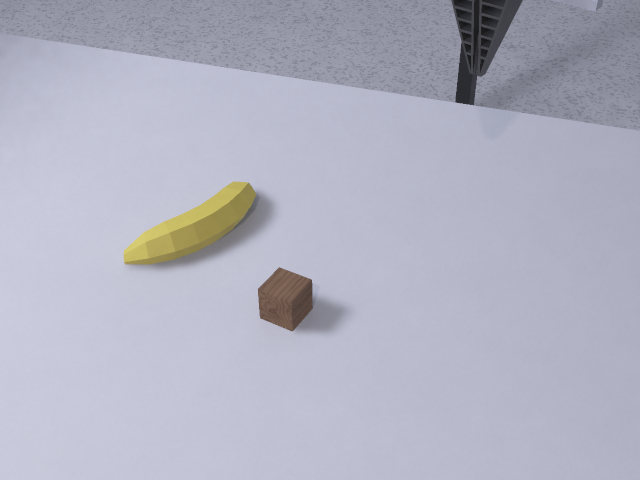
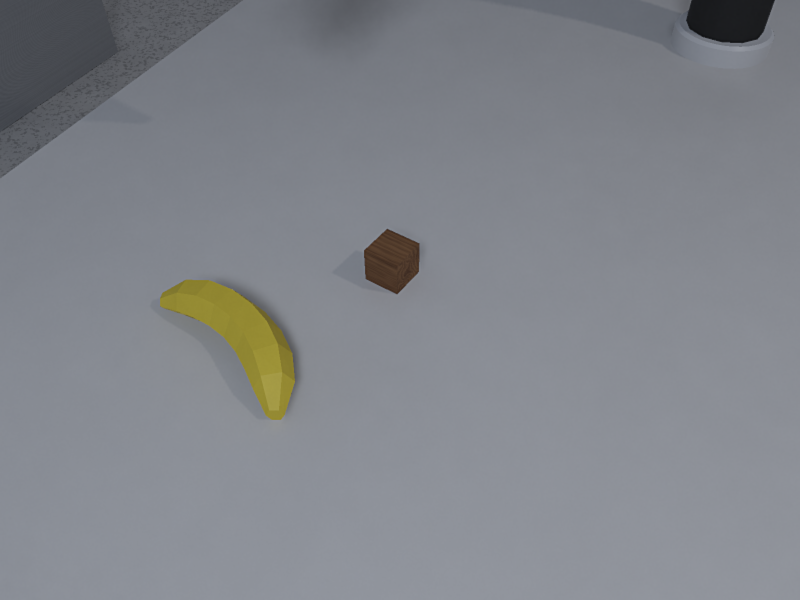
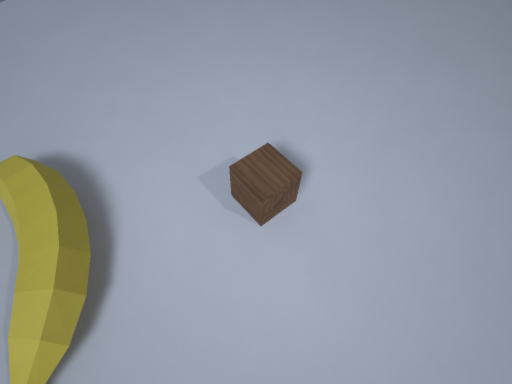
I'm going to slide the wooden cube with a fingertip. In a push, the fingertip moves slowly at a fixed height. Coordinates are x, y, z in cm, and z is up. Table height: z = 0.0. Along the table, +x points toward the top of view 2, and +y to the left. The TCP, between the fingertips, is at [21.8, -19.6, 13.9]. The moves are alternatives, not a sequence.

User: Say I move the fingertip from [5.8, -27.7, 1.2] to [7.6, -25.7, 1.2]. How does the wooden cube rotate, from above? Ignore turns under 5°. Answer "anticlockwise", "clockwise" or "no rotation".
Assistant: clockwise

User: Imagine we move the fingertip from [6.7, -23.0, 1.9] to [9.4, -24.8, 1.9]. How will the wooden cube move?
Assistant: It slides, and turns clockwise by about 30° (seen from above).

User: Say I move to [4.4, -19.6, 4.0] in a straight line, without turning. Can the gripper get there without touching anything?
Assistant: Yes

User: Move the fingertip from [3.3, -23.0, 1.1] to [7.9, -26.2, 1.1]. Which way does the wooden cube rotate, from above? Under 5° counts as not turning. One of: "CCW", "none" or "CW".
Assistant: CCW

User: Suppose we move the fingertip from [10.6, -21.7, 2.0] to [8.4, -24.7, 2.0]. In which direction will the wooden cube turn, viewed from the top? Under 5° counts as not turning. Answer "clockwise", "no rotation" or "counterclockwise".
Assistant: counterclockwise

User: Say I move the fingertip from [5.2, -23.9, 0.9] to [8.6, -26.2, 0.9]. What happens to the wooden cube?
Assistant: It slides, and turns counterclockwise by about 40° (seen from above).
